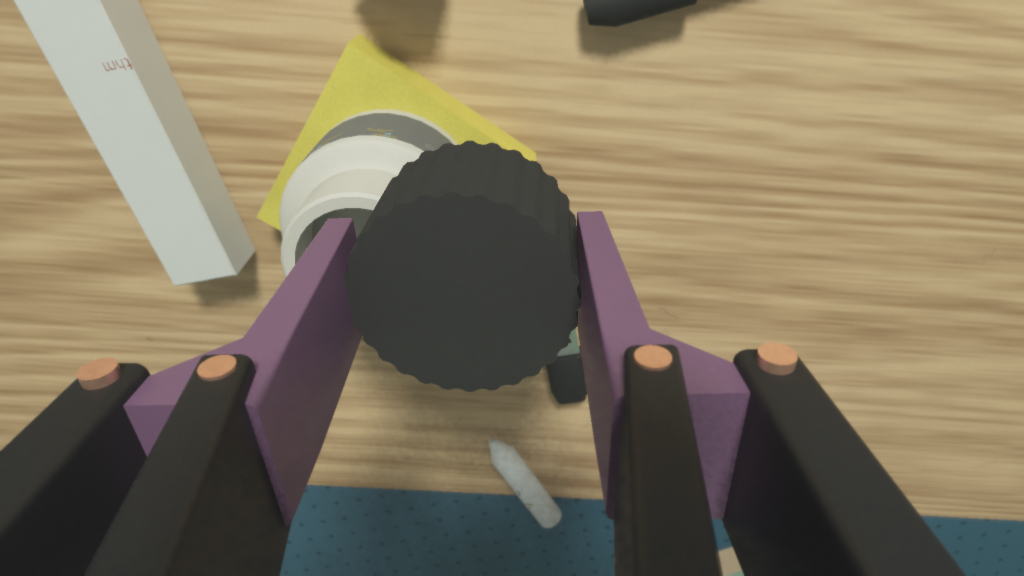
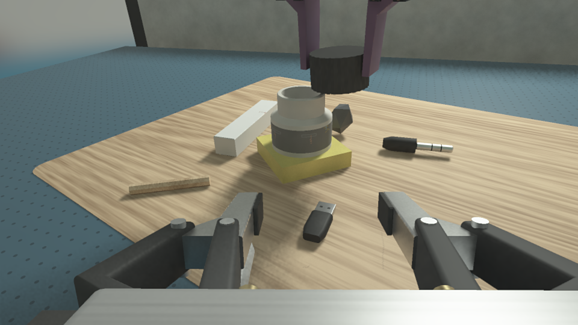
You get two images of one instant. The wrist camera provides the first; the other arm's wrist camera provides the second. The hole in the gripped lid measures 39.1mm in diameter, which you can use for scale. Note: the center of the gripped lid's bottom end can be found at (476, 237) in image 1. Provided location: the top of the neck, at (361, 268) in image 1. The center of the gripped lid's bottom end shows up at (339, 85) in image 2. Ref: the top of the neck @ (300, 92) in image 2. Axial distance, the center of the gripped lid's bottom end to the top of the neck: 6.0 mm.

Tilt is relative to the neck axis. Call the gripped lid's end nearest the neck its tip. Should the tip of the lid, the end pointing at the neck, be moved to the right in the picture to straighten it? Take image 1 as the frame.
No
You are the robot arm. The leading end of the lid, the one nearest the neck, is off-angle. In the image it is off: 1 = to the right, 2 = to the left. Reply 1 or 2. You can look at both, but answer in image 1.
1
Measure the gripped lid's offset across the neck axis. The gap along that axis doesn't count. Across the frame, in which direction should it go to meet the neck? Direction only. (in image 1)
left
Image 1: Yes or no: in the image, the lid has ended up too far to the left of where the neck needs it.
No
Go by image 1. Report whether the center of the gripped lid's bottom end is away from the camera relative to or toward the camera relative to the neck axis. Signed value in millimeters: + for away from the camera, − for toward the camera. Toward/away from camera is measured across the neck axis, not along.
-19.5
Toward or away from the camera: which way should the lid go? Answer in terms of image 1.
Away from the camera
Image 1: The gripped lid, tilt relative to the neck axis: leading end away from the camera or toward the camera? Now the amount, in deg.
Toward, 2 deg
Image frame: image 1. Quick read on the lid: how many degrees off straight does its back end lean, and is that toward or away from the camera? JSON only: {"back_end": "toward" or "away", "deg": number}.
{"back_end": "away", "deg": 2}
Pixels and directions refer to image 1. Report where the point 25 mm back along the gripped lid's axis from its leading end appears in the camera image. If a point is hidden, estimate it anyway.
(462, 300)
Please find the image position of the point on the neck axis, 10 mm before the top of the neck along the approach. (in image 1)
(352, 290)
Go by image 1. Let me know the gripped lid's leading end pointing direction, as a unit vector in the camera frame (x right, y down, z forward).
[0.06, -0.54, 0.84]
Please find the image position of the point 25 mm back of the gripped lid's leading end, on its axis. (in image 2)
(339, 52)
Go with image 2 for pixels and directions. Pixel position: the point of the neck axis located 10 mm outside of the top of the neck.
(300, 79)
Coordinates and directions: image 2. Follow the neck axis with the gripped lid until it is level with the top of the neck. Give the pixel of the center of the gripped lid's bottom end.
(339, 93)
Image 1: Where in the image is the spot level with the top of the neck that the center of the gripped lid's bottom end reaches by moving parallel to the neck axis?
(478, 226)
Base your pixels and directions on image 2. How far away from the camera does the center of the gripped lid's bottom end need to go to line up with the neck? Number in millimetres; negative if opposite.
+2.9
